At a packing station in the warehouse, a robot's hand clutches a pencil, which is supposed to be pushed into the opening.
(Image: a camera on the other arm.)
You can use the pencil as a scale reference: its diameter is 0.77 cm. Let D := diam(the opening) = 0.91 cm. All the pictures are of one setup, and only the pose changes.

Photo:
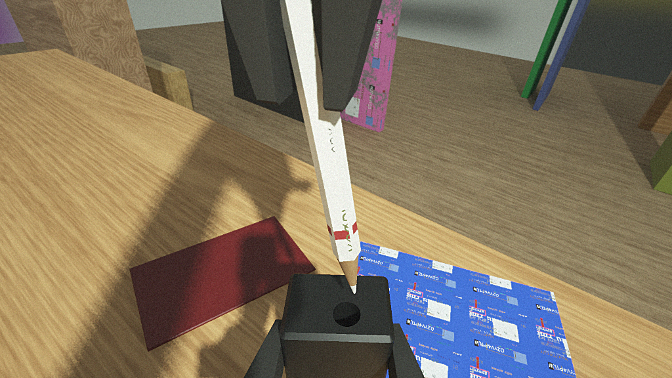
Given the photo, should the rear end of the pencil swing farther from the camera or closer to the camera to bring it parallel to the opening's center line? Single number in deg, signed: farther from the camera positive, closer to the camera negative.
-2
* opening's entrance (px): (346, 313)

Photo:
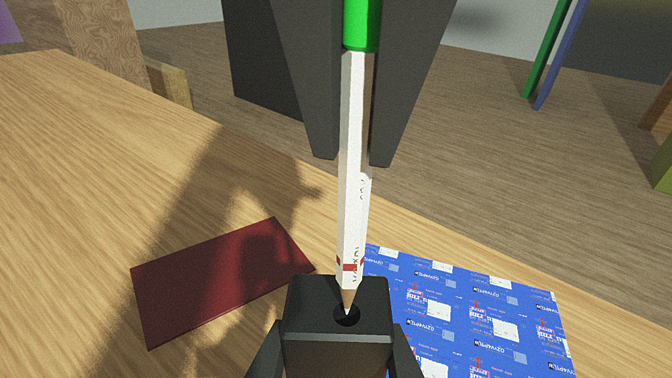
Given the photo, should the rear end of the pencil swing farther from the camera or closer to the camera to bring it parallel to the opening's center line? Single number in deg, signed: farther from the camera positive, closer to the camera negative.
0
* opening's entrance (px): (346, 313)

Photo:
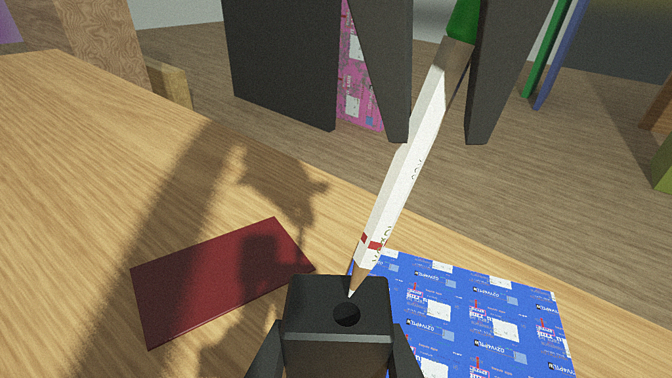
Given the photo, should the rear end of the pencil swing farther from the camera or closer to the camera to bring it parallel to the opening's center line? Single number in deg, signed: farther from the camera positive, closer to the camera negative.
-5
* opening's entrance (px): (346, 313)

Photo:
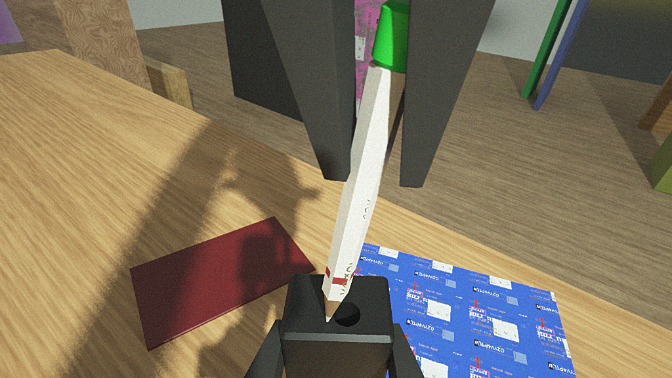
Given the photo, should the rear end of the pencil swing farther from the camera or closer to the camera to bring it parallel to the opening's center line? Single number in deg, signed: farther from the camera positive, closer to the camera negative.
3
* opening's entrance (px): (346, 313)
